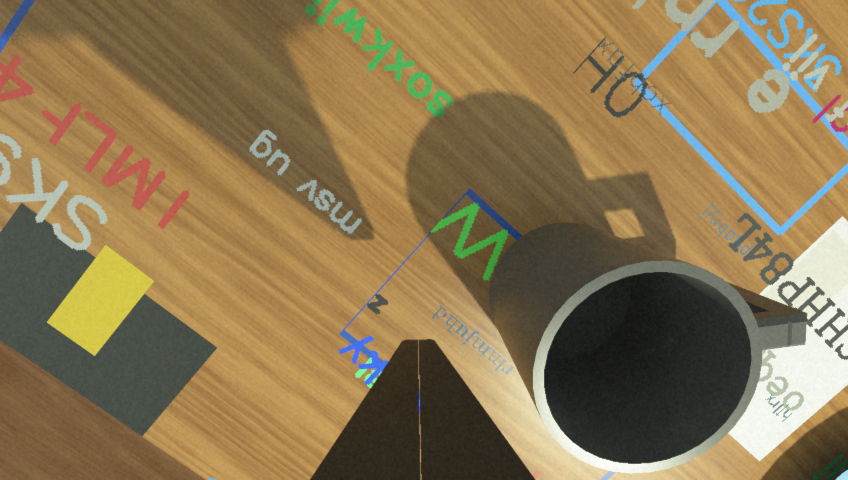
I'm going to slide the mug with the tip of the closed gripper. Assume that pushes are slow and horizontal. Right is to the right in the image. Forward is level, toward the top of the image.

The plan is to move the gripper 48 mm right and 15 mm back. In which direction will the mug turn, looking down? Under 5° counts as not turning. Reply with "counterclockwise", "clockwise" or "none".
counterclockwise

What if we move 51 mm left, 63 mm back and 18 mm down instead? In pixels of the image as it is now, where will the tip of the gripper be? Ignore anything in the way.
(307, 455)
